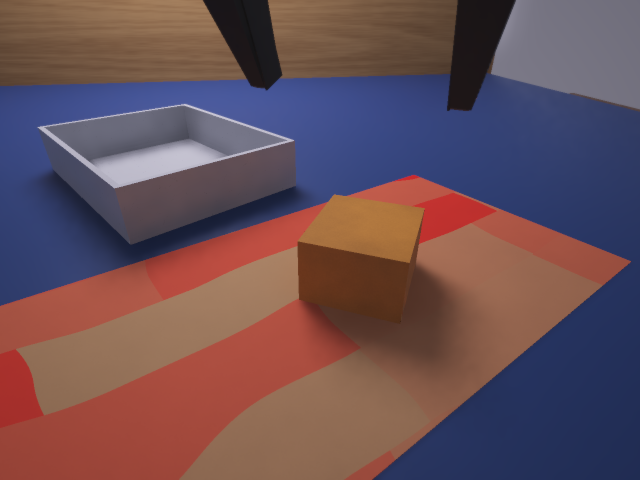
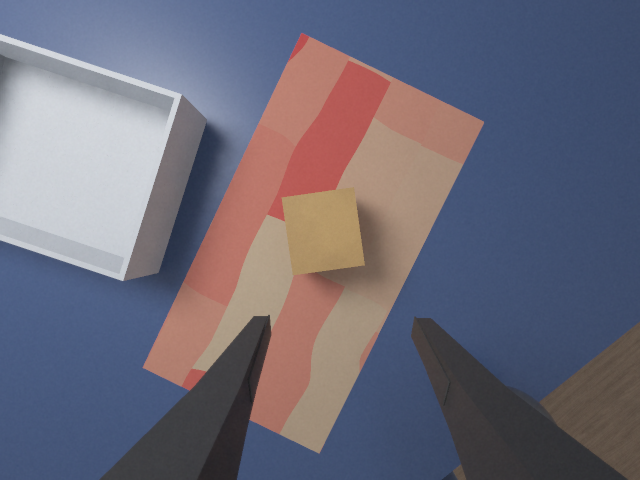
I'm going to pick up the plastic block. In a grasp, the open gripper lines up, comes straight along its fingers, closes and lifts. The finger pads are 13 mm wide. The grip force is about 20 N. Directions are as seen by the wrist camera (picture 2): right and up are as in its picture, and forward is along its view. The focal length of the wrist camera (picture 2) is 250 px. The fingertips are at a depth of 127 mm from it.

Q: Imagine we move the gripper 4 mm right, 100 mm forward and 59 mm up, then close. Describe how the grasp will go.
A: A finger hits the plastic block on the way in.
